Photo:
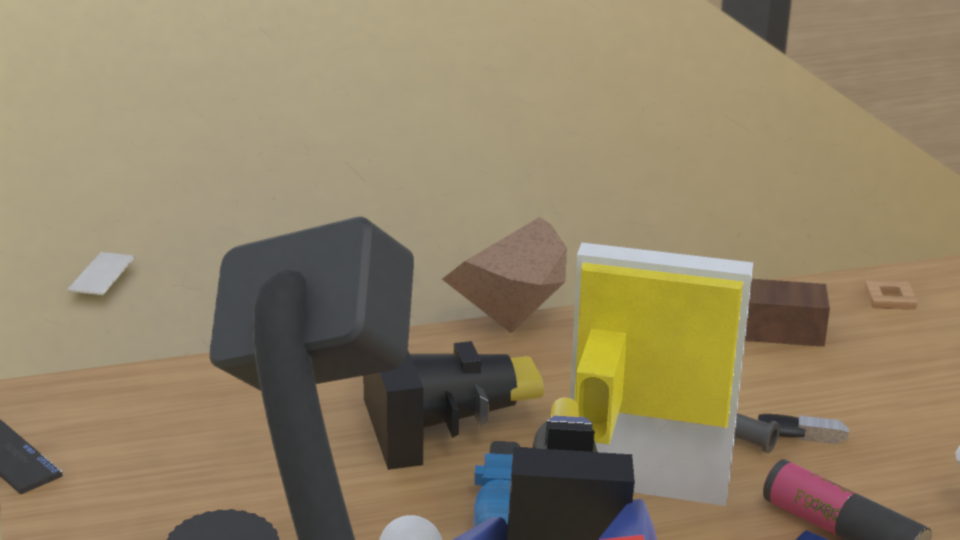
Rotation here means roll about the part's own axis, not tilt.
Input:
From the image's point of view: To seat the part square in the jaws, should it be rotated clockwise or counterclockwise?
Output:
counterclockwise
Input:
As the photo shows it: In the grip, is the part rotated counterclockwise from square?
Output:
no
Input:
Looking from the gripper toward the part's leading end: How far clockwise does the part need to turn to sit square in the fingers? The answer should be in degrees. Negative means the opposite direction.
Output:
-27
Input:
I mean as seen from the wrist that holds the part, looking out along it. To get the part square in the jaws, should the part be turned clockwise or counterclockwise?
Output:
counterclockwise
